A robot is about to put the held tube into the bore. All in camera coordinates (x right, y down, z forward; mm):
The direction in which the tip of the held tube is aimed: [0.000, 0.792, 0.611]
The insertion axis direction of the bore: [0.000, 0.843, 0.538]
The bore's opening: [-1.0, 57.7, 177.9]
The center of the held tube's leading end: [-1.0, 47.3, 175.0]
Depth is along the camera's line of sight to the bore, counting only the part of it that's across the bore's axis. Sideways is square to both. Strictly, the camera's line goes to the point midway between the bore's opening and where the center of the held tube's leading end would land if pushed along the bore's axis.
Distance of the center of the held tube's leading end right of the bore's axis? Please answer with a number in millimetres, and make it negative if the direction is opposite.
0.1
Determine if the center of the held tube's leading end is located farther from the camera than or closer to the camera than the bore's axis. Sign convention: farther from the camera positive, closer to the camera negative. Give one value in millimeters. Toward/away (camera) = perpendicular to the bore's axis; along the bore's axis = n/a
3.2
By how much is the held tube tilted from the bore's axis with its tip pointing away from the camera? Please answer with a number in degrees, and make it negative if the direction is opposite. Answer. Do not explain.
5
